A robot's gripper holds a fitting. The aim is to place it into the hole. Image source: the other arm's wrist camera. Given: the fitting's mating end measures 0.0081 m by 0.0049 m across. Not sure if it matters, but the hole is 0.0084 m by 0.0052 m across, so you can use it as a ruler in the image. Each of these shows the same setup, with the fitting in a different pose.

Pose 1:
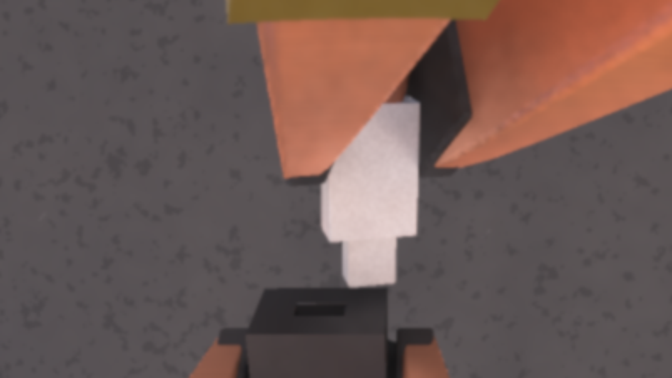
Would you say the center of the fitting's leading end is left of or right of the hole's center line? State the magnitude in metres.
0.0084 m right
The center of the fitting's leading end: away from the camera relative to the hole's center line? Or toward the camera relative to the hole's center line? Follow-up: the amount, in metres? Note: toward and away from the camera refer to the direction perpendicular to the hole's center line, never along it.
0.0050 m away
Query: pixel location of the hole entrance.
(320, 309)
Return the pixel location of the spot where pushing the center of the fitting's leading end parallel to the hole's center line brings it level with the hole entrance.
(369, 295)
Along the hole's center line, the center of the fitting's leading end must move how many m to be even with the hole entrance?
0.0029 m

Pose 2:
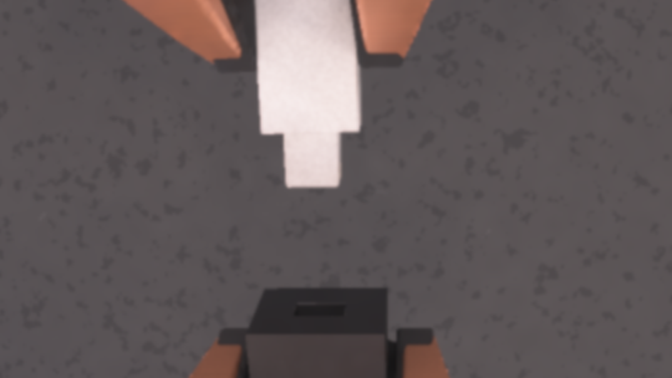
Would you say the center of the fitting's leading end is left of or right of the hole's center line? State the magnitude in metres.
0.0000 m
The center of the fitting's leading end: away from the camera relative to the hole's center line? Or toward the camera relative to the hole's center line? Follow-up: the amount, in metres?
0.0000 m
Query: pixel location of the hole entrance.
(320, 309)
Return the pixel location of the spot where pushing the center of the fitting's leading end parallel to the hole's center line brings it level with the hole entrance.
(320, 309)
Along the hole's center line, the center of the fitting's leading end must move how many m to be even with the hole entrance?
0.0220 m

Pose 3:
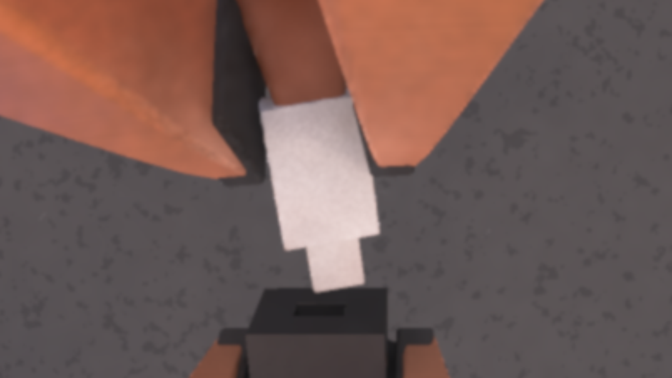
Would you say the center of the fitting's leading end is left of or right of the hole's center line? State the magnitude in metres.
0.0031 m right
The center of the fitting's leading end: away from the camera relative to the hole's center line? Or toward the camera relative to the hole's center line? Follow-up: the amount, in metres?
0.0028 m toward
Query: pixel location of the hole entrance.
(320, 309)
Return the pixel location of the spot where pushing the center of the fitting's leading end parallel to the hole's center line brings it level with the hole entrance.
(339, 315)
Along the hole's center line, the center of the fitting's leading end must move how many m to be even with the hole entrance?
0.0061 m

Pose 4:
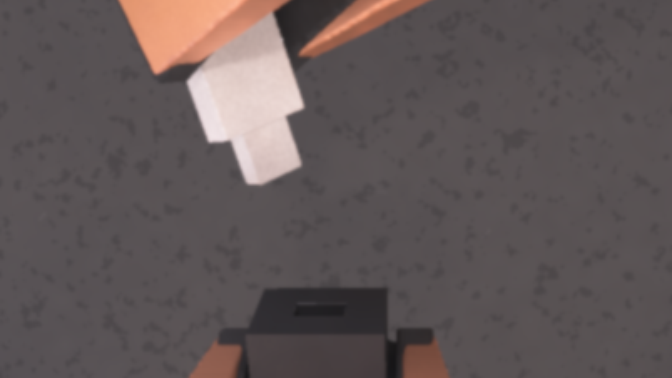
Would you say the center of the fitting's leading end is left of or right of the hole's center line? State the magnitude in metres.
0.0063 m left
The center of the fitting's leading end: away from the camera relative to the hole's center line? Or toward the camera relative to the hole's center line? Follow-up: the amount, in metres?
0.0049 m away
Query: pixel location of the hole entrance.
(320, 309)
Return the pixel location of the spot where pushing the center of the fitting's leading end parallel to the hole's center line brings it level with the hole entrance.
(282, 300)
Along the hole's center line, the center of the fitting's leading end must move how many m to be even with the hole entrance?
0.0224 m

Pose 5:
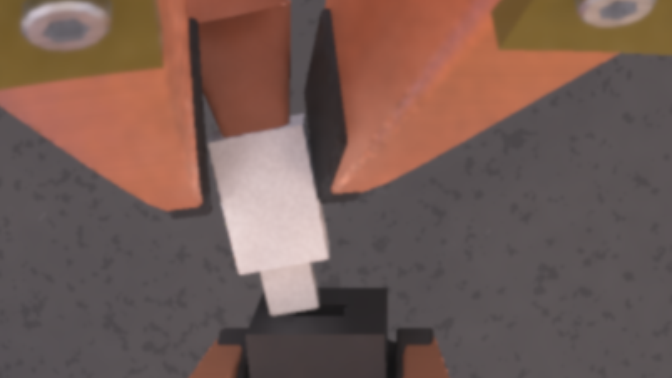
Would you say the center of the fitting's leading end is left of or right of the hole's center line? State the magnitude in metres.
0.0042 m left
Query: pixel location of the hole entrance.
(320, 309)
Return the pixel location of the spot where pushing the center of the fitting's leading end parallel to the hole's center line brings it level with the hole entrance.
(295, 309)
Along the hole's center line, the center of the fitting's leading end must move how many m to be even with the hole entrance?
0.0008 m

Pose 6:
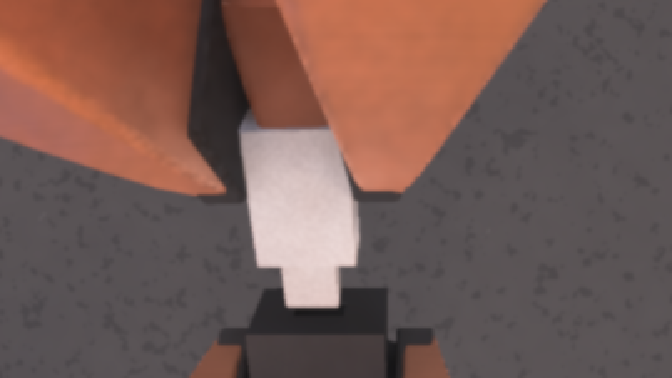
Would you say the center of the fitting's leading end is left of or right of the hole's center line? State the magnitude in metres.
0.0009 m left
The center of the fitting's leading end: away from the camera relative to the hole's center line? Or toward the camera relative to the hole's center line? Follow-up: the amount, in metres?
0.0069 m toward
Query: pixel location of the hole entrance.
(320, 309)
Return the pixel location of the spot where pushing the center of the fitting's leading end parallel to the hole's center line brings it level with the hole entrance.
(315, 327)
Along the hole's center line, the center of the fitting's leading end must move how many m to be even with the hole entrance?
0.0052 m
